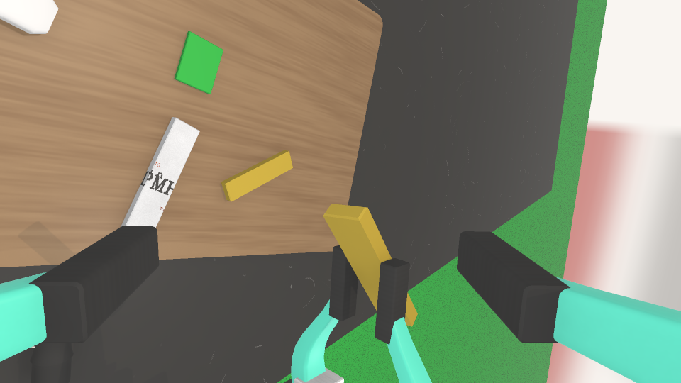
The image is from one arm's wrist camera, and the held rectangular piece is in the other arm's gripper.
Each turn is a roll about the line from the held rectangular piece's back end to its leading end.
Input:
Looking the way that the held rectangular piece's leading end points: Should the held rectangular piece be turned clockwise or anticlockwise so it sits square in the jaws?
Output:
Anticlockwise
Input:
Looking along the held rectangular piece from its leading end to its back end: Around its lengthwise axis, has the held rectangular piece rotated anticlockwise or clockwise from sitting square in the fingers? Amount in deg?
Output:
Anticlockwise, 7°
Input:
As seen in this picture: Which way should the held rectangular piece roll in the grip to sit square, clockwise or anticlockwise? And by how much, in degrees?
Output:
Clockwise, 7°
